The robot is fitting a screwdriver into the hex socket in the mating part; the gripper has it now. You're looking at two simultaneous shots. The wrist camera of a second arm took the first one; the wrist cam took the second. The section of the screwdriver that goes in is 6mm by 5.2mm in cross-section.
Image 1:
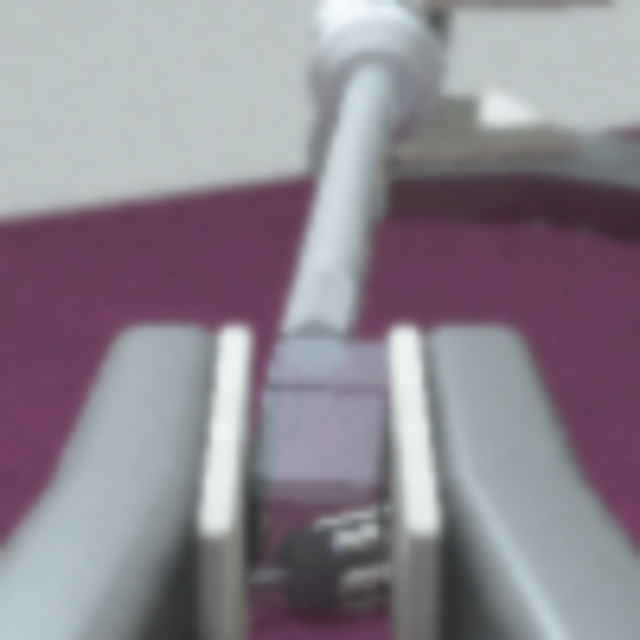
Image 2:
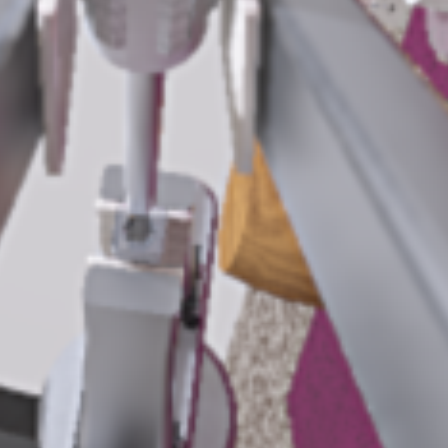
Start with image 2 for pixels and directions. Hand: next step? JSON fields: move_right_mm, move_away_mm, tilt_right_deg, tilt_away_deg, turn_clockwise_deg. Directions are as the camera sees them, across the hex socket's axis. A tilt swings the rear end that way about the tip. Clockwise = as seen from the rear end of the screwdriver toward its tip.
{"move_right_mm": -0.4, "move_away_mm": -2.4, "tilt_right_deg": -1, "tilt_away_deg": 0, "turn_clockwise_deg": -5}
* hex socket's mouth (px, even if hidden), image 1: x=336, y=400
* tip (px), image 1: x=315, y=349
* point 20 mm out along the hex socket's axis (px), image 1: x=353, y=302
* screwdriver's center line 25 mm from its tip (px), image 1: x=338, y=246
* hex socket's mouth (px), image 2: x=139, y=228
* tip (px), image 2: x=141, y=201
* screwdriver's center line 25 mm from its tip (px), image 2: x=142, y=159
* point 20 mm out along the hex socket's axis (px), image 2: x=138, y=197
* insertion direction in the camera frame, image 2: [0.00, 0.49, 0.87]
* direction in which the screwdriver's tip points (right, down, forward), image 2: [-0.02, 0.48, 0.87]
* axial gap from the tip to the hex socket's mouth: 9.7 mm
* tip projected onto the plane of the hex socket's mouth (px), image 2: x=141, y=215
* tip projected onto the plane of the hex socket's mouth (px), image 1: x=304, y=399
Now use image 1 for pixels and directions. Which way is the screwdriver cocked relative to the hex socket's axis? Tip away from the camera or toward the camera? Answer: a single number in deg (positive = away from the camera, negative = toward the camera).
-1
